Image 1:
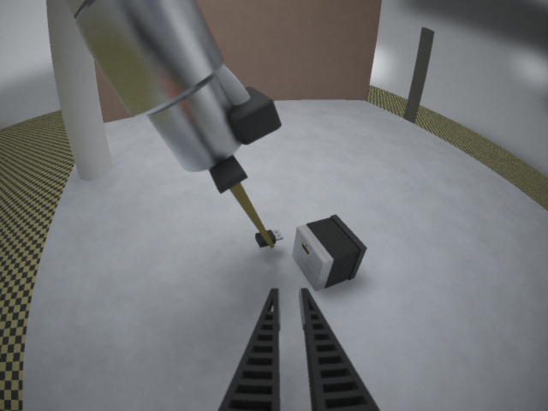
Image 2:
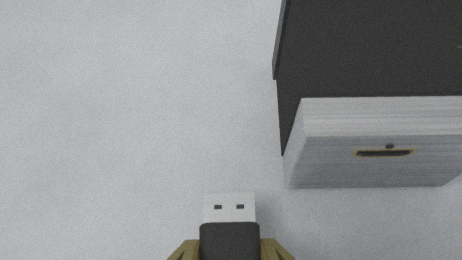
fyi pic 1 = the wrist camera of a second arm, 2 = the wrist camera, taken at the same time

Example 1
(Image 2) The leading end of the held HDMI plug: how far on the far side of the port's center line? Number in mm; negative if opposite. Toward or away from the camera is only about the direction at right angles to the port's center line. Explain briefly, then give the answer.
Image 2: tip at (228, 193), port at (383, 153)
Image 1: tip at (280, 234), port at (305, 249)
Let g be the gap along the axis, d the offset away from image 2's camera, and s the offset to the right in image 2
s ≈ -42.1 mm
In image 2 it looks 5.7 mm out along the axis: 0.94 g + 0.32 d + 0.06 s = 5.7
In image 1 it looks -23.1 mm across the axis (down is positive): 0.75 d + 0.66 s = -23.1
Solving: g = 6.6 mm, d = 6.2 mm
=> 6.2
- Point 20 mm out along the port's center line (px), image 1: (287, 254)
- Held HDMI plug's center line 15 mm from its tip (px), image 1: (268, 237)
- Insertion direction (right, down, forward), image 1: [0.91, -0.19, 0.36]
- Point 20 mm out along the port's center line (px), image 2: (395, 230)
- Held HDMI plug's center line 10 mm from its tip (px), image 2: (229, 229)
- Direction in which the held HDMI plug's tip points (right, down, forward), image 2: [-0.02, -0.92, 0.40]
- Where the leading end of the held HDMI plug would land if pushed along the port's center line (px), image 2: (228, 171)
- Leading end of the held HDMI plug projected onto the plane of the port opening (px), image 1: (286, 233)
